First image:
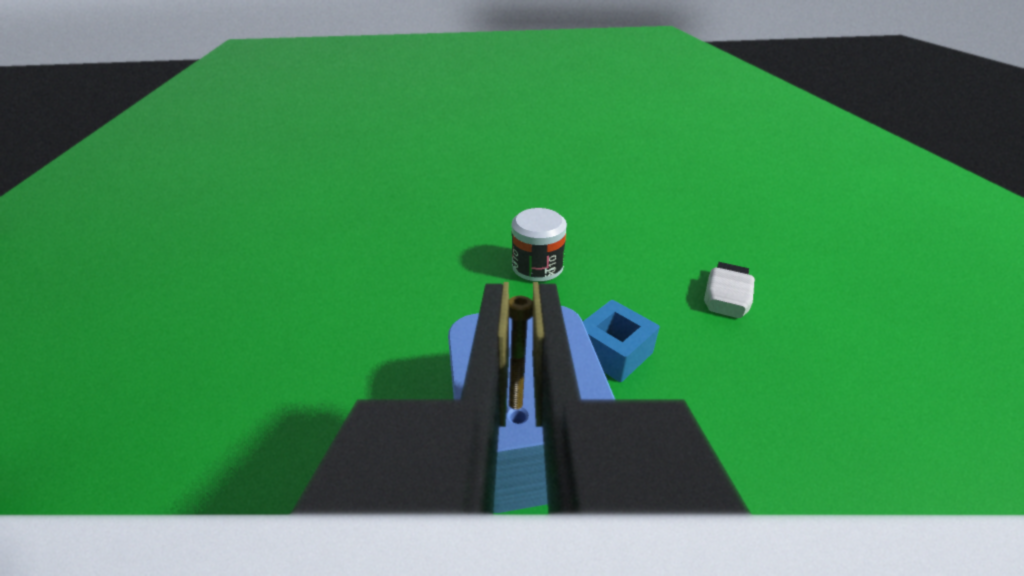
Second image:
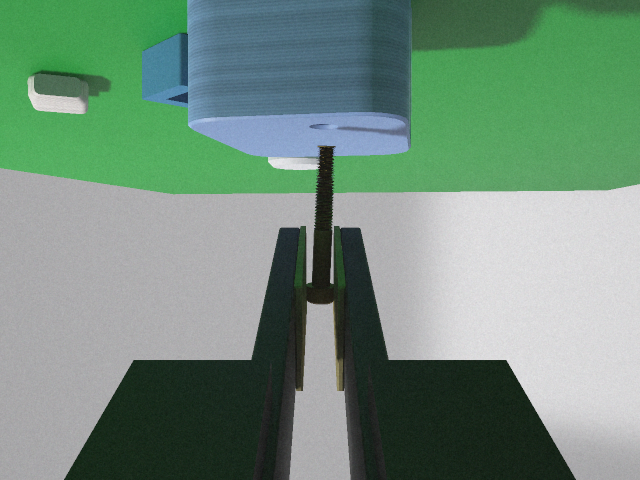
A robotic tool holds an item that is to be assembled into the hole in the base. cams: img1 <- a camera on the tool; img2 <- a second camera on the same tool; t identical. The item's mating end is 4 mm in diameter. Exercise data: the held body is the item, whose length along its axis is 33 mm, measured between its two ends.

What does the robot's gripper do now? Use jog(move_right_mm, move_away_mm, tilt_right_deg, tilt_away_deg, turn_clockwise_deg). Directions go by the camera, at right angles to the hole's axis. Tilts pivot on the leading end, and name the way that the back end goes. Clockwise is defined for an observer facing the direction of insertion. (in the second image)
jog(-0.6, -0.7, 2, -9, 0)
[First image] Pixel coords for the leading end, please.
[515, 404]
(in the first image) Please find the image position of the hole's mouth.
[518, 415]
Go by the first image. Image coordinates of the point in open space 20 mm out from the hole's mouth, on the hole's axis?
[517, 365]
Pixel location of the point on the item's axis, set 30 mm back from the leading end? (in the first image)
[520, 311]
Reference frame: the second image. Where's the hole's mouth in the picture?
[323, 126]
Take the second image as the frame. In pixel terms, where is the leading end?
[326, 145]
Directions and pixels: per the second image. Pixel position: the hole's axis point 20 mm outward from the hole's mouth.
[323, 225]
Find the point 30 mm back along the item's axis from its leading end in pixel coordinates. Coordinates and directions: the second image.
[320, 288]
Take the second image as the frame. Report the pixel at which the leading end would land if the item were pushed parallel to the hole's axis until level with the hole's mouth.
[326, 127]
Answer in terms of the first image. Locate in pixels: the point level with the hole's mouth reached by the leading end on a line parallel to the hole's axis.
[515, 413]
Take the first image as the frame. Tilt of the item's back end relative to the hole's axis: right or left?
right
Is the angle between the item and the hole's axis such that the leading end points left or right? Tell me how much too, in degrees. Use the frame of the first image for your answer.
left, 2 deg
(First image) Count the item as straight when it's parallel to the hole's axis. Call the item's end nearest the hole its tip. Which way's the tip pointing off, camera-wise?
Toward the camera.
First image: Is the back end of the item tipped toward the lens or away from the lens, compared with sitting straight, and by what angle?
Away from the lens, 9°
